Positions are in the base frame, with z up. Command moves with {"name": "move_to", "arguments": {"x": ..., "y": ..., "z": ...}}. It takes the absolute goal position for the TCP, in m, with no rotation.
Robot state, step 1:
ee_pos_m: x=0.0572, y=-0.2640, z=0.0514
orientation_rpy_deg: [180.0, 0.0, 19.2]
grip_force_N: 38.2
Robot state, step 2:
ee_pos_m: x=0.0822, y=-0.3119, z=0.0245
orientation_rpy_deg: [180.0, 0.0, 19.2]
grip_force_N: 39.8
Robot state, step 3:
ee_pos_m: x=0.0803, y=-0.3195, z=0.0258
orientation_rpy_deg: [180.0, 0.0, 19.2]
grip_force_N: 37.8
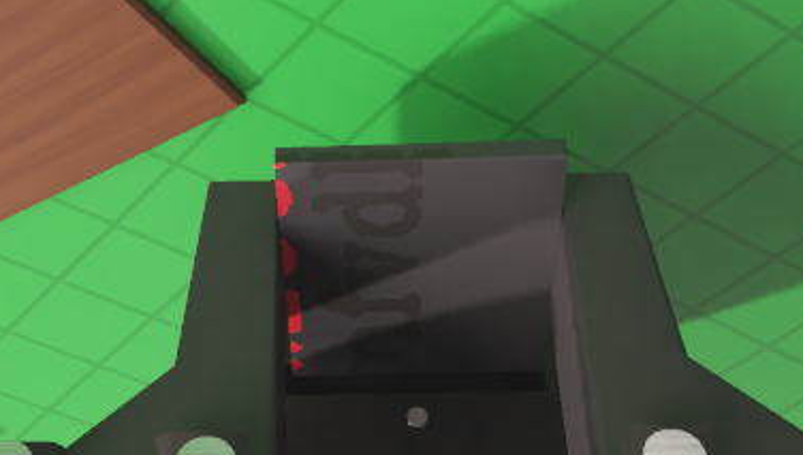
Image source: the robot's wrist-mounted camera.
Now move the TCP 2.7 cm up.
{"name": "move_to", "arguments": {"x": 0.0803, "y": -0.3195, "z": 0.0528}}
